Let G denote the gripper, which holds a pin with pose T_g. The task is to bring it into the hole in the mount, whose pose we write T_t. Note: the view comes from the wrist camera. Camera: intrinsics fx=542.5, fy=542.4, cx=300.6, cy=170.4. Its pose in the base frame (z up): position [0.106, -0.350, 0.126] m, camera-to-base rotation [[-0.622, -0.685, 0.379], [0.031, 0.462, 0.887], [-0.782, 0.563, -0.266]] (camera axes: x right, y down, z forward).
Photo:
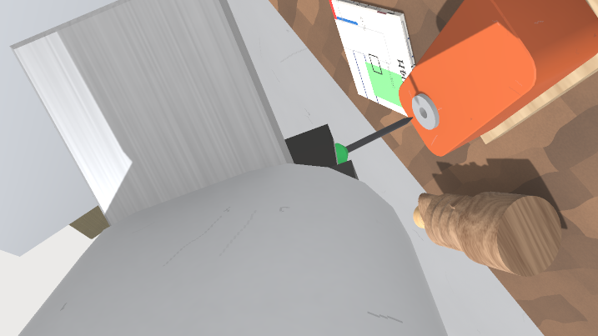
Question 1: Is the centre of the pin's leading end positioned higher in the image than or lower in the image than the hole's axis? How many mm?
0 mm

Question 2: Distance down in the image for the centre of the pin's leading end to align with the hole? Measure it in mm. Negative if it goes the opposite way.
0

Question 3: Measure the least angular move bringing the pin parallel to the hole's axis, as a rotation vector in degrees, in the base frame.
[-7, 2, 1]

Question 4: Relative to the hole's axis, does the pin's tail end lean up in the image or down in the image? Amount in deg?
0.8° up

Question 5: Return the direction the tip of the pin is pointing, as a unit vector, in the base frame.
[-0.10, 0.17, -0.98]

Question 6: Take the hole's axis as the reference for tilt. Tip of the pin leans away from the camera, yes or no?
Yes
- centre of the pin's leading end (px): (413, 117)
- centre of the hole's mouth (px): (423, 112)
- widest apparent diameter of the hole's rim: 12 px
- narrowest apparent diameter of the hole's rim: 6 px
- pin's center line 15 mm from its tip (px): (375, 135)
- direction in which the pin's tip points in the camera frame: [0.83, -0.41, 0.37]
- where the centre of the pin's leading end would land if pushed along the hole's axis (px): (423, 112)
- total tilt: 7.7°
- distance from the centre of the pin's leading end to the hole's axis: 0 mm
